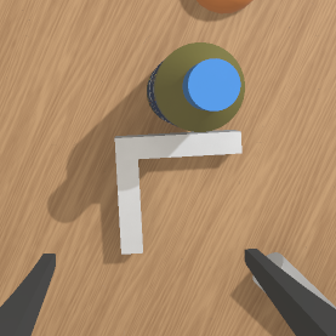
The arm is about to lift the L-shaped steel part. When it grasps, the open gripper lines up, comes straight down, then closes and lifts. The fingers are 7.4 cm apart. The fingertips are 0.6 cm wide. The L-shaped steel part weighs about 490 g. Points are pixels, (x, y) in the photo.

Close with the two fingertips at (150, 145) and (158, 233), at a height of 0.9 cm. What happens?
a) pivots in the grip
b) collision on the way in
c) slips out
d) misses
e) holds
b
